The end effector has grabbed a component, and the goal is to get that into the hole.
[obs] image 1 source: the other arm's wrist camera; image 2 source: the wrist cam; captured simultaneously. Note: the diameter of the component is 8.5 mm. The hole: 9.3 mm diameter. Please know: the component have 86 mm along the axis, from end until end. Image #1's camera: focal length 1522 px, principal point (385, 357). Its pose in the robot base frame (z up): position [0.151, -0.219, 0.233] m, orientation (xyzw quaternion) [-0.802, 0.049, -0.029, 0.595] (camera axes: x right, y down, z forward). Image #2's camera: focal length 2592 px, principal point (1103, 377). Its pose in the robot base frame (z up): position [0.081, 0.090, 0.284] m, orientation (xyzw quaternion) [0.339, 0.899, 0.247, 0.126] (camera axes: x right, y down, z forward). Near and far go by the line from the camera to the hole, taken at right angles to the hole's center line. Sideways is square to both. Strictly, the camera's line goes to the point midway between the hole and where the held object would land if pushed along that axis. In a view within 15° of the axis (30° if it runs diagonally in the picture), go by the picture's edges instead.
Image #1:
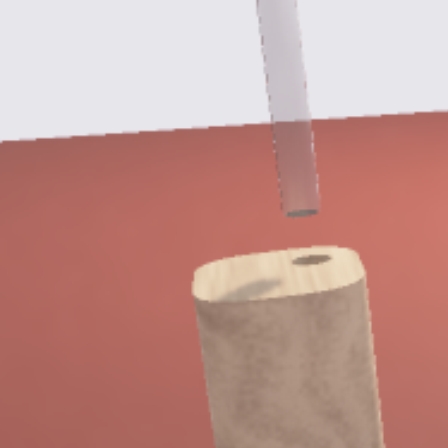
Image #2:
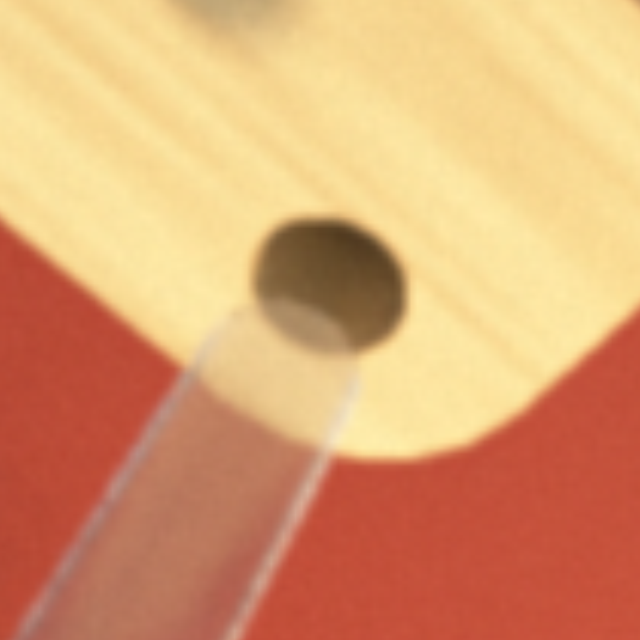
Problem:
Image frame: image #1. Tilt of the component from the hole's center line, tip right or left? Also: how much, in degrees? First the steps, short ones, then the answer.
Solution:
Tip at (301, 213)
30 mm back along its center line: (285, 77)
If it were straight, that would be at (285, 77)
The difference has a component of 0.0 px left
At about 4.67 px/mm, that's 0.0 / 4.67 = 0.0 mm
Its tail end leans asin(0.0 / 30) = 0° that way
So: 0°
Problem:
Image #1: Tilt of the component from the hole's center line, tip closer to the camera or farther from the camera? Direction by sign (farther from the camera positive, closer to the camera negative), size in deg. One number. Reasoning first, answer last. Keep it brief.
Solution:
If it were straight, the component would be seen about 78° from end-on
It's seen about 78° from end-on
Its tail end leans 78 - 78 = 0°
So: 0
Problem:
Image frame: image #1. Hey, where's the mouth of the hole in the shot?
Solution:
(311, 260)
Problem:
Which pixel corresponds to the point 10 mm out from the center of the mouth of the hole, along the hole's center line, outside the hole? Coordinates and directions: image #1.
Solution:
(306, 216)
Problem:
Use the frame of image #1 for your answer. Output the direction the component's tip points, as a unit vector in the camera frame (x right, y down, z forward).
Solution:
[0.10, 0.95, 0.30]
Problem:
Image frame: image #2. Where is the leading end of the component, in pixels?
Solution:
(285, 363)
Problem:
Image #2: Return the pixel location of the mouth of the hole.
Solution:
(329, 287)
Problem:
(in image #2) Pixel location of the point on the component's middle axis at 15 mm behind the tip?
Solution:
(204, 507)
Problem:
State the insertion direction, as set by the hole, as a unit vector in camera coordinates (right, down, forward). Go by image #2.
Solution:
[-0.01, -0.48, 0.88]
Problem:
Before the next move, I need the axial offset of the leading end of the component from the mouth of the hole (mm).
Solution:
10.8
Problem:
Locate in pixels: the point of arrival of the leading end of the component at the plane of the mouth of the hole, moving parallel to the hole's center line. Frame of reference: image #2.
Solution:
(335, 276)
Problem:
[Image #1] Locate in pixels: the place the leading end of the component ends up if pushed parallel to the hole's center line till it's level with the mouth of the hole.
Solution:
(307, 260)
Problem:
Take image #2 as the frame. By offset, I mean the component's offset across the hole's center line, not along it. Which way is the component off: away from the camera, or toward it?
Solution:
toward
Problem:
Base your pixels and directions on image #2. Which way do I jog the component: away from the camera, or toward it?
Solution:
away
